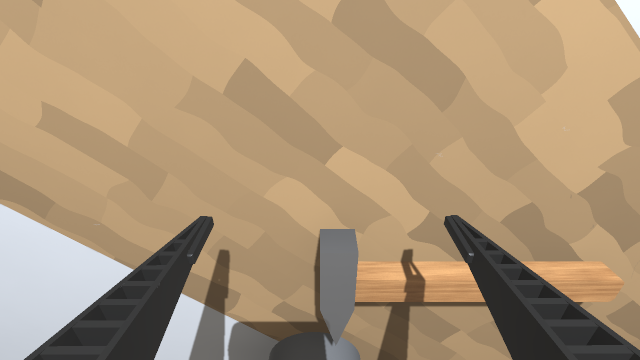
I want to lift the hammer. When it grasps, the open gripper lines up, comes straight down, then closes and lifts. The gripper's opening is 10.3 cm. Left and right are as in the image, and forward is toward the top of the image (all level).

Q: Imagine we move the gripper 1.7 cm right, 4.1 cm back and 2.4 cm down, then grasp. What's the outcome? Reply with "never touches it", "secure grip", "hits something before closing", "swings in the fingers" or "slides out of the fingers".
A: secure grip

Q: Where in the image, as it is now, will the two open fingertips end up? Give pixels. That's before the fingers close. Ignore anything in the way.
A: (266, 253) and (444, 252)

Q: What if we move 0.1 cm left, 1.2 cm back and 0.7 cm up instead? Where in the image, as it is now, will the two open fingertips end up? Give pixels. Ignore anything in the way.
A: (211, 252) and (442, 251)

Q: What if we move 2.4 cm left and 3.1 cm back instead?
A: (175, 272) and (383, 271)

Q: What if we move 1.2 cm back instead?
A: (217, 240) and (439, 239)

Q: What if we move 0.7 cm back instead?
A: (216, 232) and (441, 231)

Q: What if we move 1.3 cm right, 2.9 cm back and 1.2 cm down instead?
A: (253, 251) and (449, 250)

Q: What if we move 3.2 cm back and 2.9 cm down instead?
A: (237, 235) and (416, 235)

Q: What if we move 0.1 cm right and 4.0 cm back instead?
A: (227, 284) and (430, 283)
